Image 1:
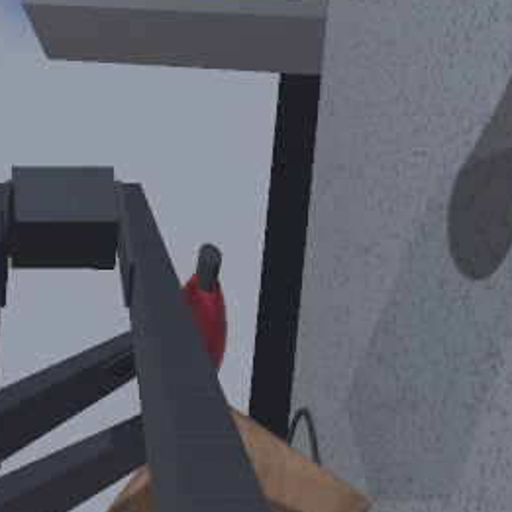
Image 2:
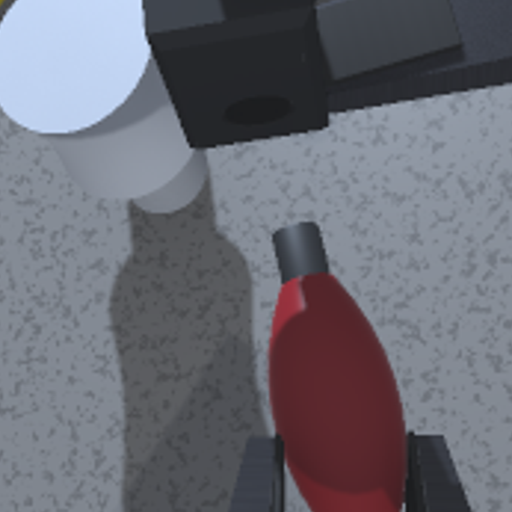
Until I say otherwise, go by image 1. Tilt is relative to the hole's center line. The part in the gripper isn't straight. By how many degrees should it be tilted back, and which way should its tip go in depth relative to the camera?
6.2°, tip toward the camera
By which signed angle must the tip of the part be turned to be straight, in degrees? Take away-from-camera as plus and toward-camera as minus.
-6.2°
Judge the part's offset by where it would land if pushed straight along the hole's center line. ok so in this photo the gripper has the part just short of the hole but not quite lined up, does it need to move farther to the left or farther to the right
farther to the left
